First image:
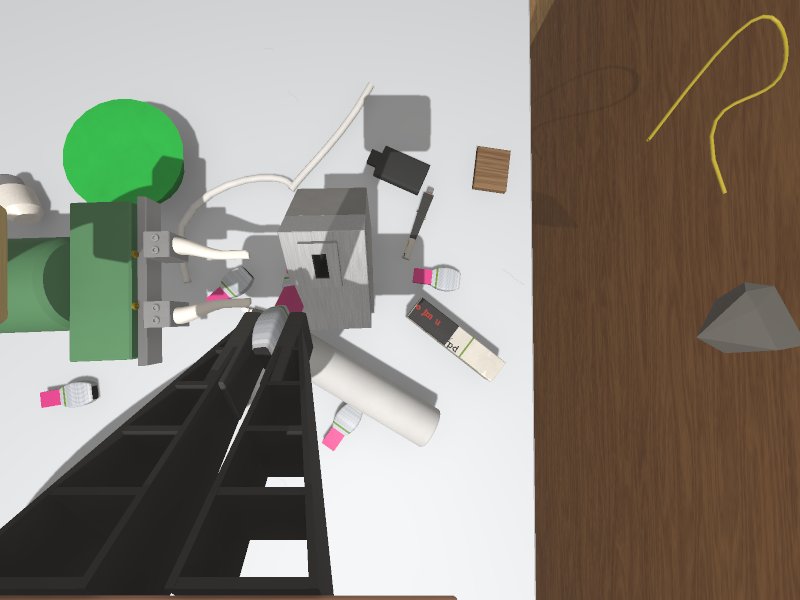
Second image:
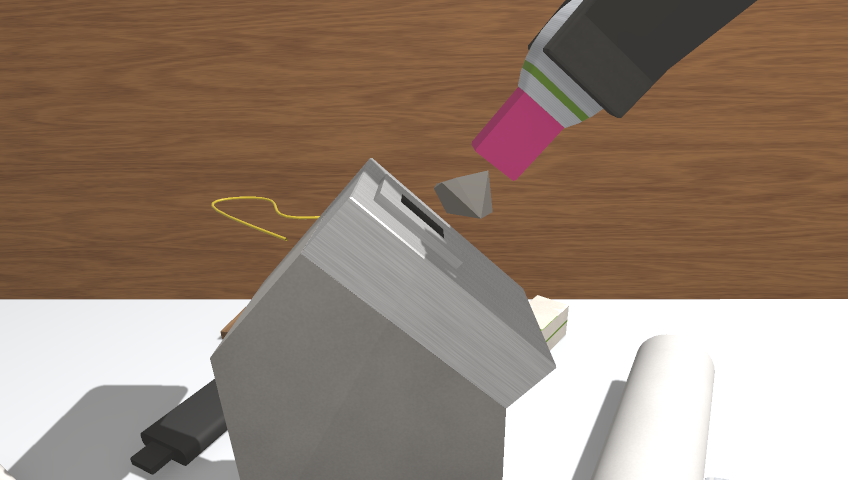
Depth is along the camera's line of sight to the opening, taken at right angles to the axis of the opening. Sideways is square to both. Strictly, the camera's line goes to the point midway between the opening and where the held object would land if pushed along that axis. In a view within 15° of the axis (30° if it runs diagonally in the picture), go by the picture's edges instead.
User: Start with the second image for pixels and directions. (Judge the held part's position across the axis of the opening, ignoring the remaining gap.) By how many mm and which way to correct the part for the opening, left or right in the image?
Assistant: 3 mm left

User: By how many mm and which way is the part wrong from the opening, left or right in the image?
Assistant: 3 mm right

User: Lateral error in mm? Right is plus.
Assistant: 3 mm

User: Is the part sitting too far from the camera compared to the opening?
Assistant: No

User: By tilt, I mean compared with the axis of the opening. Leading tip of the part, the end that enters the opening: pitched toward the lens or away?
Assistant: Away

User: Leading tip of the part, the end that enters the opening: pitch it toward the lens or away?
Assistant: Toward the lens

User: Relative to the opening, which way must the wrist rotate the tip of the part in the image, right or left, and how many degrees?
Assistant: Left, 2.6 degrees

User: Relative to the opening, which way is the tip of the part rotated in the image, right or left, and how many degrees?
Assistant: Right, 2.6 degrees
